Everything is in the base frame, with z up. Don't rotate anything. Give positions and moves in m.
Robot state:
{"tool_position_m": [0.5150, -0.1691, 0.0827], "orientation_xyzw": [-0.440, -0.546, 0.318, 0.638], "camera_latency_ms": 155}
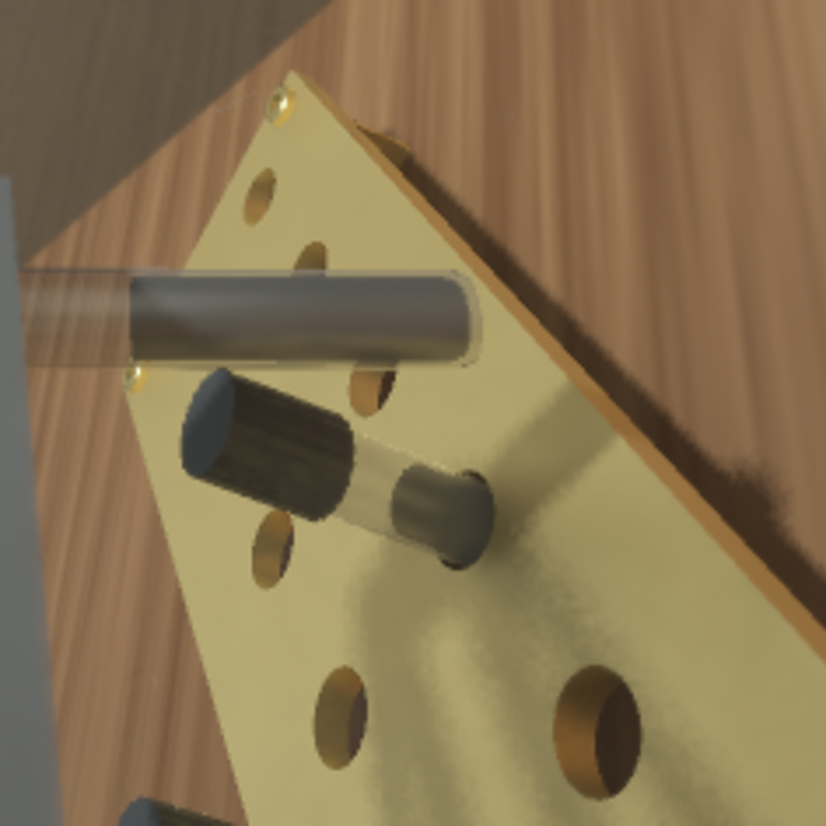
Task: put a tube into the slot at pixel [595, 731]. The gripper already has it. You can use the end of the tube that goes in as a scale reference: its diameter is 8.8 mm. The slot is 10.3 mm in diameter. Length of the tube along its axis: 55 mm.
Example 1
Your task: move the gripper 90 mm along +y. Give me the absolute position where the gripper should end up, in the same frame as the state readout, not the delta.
[0.5150, -0.0791, 0.0827]
